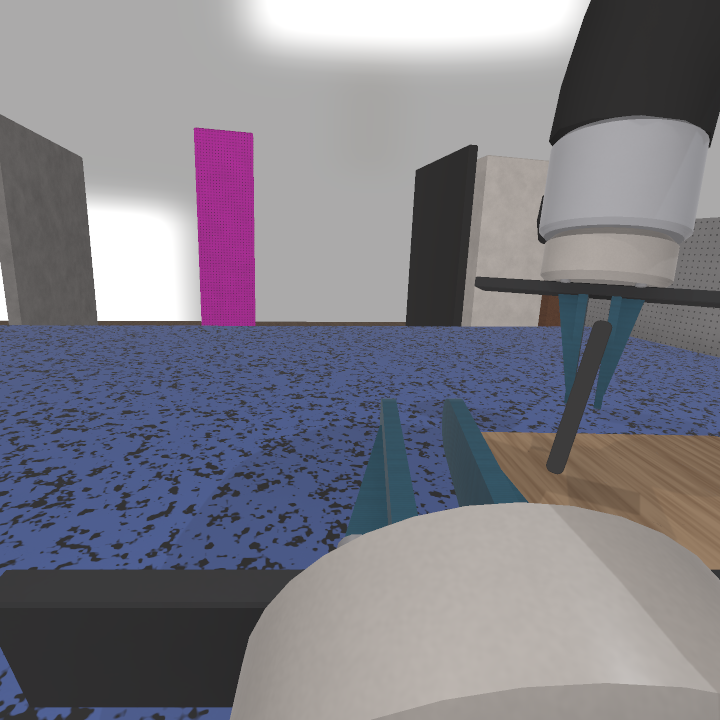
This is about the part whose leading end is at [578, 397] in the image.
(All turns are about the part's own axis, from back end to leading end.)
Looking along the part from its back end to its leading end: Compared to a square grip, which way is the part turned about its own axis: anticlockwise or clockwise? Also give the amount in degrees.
8 degrees anticlockwise
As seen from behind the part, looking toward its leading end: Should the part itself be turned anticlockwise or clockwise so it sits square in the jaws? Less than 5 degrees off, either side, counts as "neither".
Clockwise
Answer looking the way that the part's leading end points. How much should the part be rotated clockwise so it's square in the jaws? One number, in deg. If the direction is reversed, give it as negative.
8
